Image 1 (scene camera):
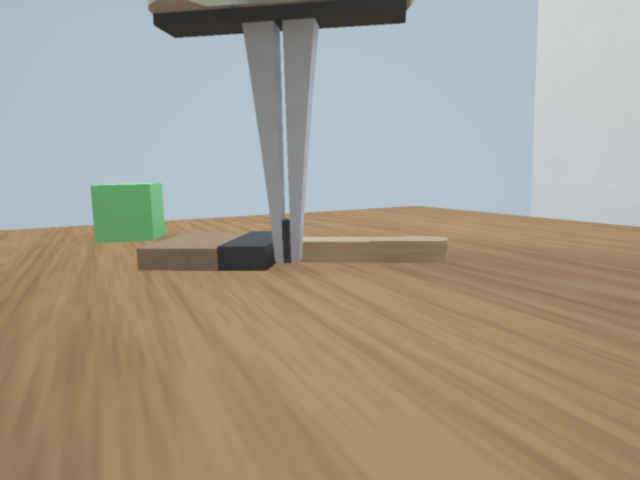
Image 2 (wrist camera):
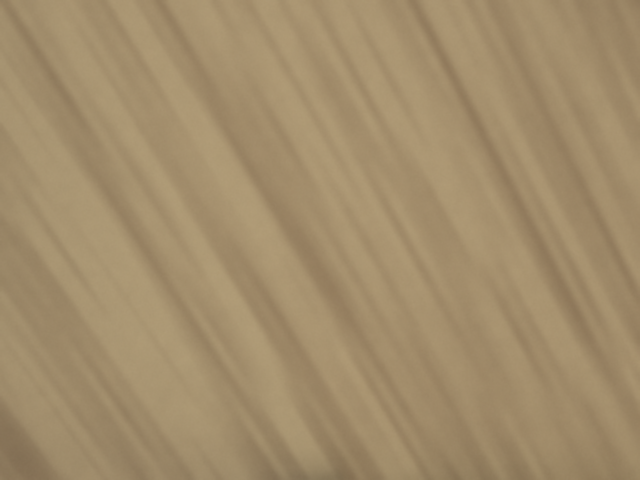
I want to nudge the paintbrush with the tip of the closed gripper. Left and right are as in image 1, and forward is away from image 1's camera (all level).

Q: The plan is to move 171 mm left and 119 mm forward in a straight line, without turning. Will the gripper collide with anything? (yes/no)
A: yes
